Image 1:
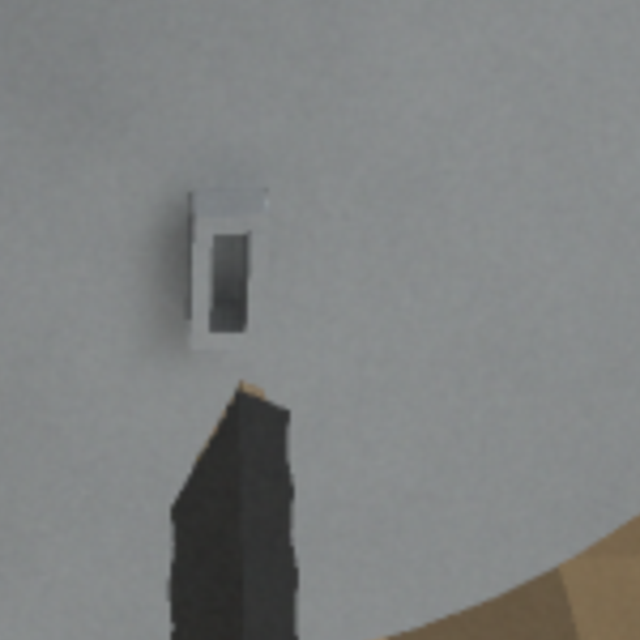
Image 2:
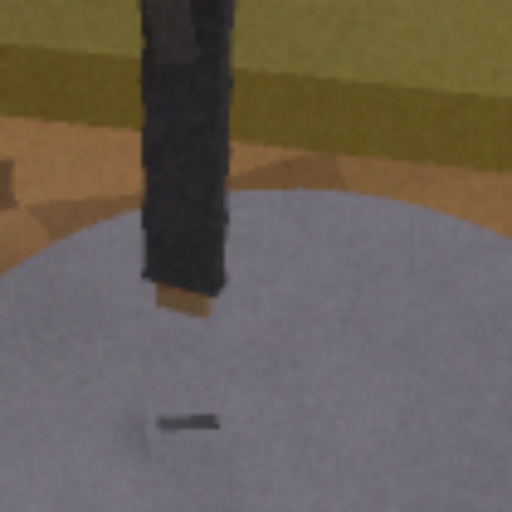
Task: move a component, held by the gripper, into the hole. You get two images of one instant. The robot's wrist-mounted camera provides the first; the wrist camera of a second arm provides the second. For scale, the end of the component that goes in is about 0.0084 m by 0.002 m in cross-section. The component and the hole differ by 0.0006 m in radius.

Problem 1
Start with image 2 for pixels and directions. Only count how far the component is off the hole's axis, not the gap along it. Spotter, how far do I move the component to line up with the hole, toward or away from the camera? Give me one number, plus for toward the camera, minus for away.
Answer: +1.8 mm
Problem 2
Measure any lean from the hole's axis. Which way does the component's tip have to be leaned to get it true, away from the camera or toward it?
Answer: Away
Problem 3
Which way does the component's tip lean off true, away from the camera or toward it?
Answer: Toward
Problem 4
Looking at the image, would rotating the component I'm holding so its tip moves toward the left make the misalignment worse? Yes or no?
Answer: Yes
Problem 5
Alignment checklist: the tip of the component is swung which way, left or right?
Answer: left
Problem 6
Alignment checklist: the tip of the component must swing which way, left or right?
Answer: right
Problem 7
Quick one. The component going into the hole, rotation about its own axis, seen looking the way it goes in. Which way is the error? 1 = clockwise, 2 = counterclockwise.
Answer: 1
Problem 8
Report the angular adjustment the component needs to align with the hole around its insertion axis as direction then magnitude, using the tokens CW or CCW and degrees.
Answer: CCW 25
